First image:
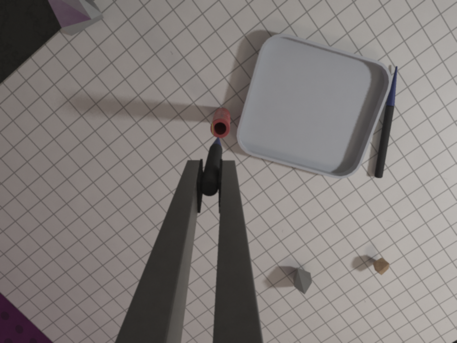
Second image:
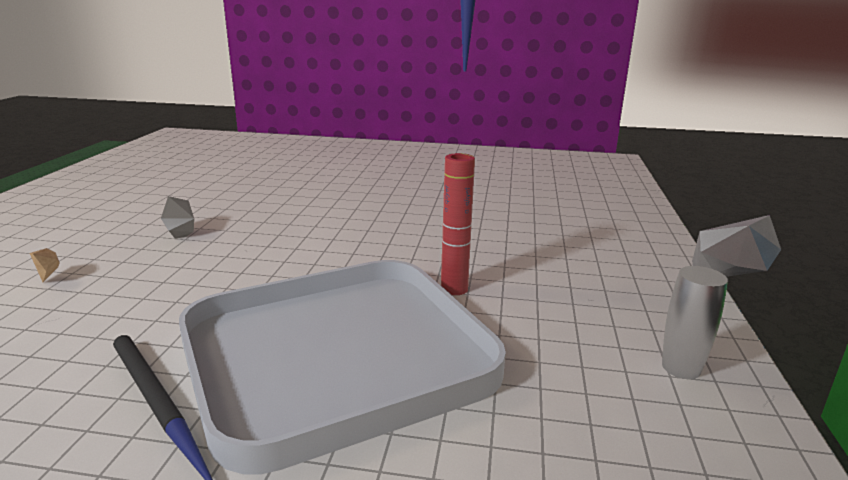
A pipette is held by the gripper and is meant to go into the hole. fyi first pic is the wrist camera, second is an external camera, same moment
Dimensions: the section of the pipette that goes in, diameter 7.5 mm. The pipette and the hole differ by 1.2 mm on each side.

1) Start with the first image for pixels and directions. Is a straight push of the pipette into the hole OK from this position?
Yes. It's lined up and straight, so slide it straight in.
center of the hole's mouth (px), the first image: [220, 128]
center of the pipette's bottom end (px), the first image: [218, 138]
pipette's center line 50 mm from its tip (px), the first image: [214, 155]
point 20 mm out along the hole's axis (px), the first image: [219, 133]
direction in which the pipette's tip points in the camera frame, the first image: [0.01, -0.27, 0.96]
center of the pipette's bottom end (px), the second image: [464, 71]
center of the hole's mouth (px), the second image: [460, 156]
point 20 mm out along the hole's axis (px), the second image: [461, 117]
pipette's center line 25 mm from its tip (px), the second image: [467, 15]
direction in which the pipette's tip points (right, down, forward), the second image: [-0.02, 0.92, 0.40]
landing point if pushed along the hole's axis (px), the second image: [461, 157]
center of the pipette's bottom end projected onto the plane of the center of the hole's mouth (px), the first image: [219, 127]
